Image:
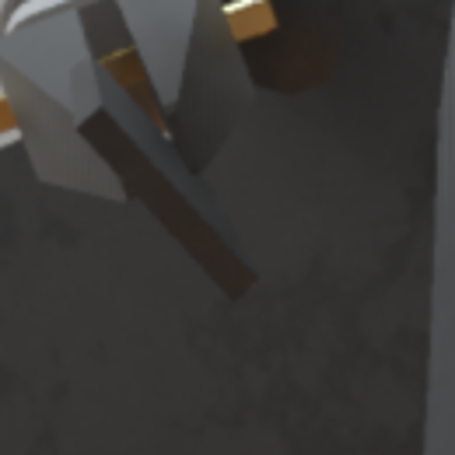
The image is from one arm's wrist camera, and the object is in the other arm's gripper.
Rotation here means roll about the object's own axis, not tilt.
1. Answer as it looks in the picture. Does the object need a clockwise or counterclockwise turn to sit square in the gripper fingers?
Clockwise
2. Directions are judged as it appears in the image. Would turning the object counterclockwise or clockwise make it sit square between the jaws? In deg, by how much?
21° clockwise
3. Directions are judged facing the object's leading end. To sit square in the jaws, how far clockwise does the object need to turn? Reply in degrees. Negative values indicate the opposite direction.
+21
